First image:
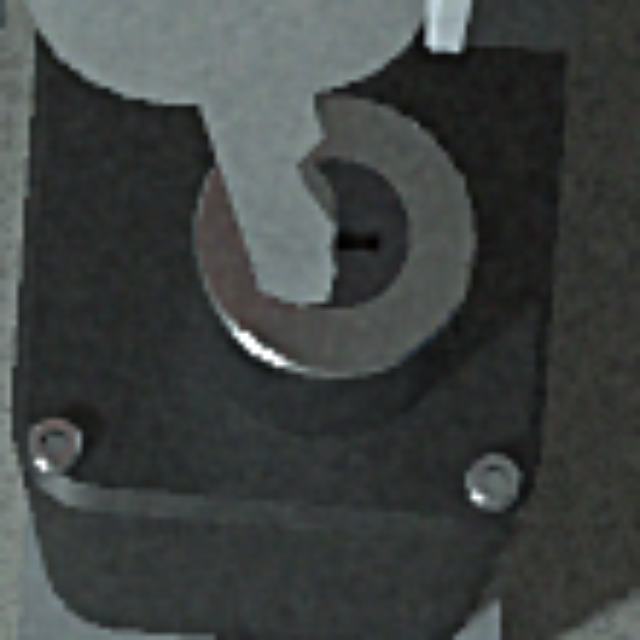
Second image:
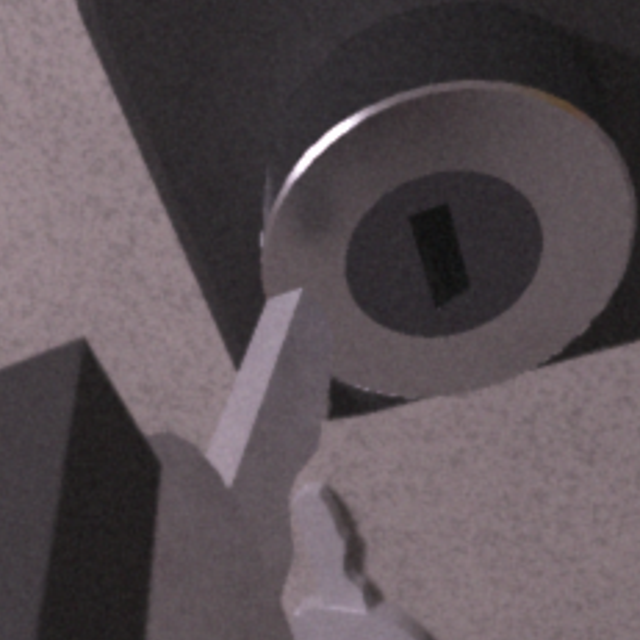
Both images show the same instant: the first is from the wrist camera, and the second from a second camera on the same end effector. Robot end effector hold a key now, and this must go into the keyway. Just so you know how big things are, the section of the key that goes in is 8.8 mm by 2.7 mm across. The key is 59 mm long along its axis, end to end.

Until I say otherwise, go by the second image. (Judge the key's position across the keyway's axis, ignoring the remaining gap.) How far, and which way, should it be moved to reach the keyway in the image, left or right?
10.0 mm right

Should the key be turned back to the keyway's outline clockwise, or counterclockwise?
clockwise

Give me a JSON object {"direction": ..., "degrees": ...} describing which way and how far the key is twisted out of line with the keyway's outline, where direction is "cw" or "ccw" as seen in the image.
{"direction": "ccw", "degrees": 3}

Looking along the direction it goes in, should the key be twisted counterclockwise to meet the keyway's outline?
No.

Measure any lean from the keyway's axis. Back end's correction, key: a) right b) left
a

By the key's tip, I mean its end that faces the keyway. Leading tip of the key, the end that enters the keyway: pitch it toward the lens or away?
Toward the lens

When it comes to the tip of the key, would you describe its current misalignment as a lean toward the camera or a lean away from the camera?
Away
